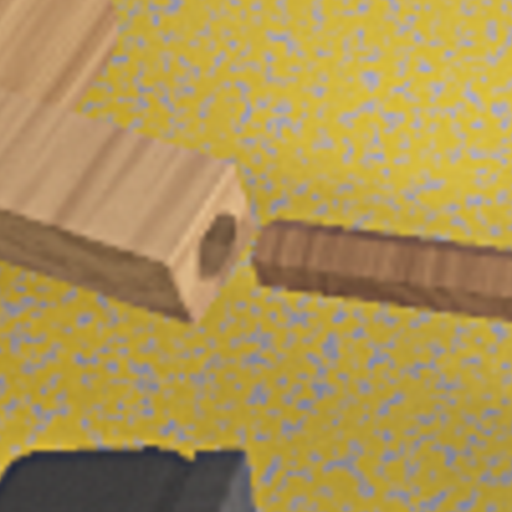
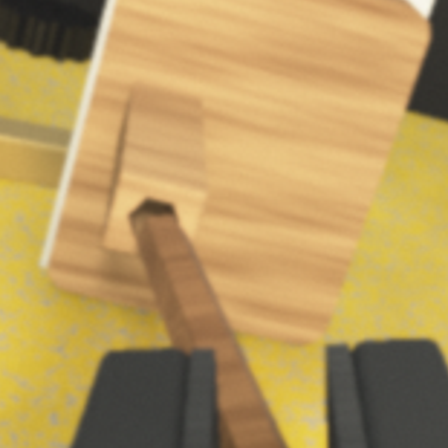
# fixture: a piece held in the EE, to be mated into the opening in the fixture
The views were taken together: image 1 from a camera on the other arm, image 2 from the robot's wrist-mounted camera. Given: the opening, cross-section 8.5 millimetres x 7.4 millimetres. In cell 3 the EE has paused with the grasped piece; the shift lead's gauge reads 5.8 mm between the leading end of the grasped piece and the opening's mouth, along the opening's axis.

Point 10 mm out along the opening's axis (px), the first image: [297, 272]
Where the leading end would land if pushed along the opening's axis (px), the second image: [161, 221]
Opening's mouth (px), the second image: [154, 221]

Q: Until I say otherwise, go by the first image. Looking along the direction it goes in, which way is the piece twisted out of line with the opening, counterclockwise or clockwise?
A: It's twisted 19° counterclockwise out of line.

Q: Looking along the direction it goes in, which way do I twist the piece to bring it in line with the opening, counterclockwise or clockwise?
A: Twist it 19° clockwise.
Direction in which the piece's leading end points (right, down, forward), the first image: [-0.96, -0.10, 0.25]
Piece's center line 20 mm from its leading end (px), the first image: [439, 275]
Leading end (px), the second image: [161, 237]
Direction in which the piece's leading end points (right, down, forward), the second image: [-0.22, -0.27, 0.94]
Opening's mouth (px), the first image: [216, 246]
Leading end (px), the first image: [267, 251]
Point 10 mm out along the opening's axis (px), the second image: [152, 249]
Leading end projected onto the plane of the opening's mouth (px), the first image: [220, 236]

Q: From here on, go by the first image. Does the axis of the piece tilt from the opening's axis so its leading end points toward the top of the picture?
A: No
